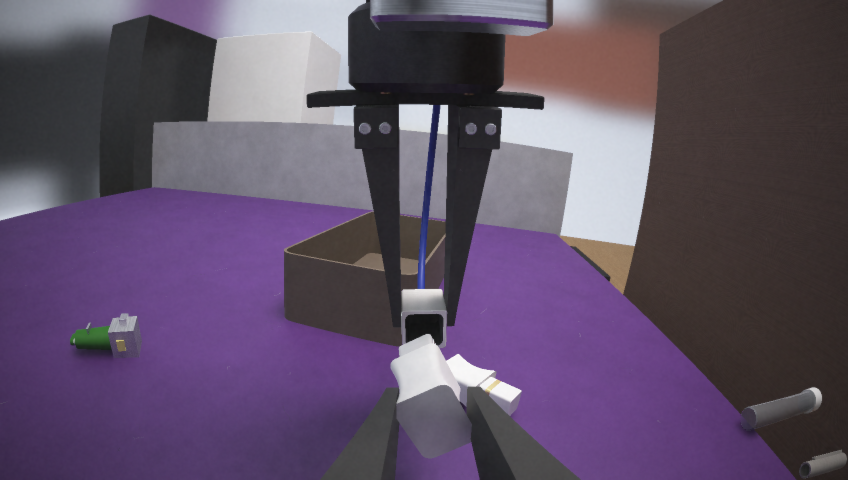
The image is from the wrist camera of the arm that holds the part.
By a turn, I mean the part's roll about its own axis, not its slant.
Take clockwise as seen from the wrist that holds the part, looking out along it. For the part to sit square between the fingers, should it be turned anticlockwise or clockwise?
clockwise
